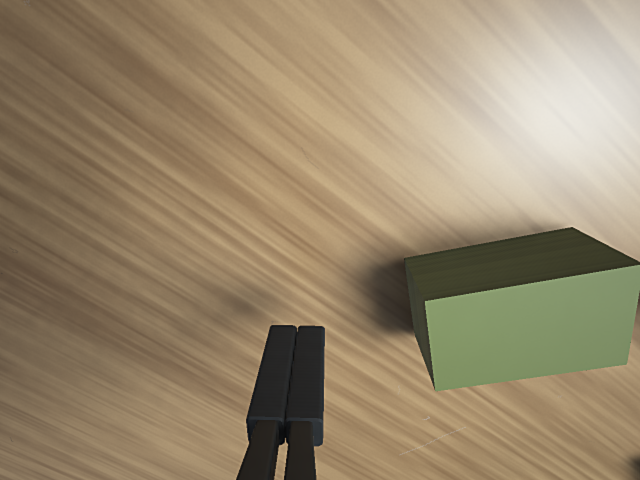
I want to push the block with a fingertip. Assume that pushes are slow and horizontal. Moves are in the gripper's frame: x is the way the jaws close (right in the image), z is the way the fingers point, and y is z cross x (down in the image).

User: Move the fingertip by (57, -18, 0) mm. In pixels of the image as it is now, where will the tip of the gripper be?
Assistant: (456, 298)

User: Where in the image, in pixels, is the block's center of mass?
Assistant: (505, 306)

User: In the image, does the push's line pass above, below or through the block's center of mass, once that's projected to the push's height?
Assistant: Above it

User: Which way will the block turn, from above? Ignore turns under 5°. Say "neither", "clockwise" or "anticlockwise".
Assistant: clockwise
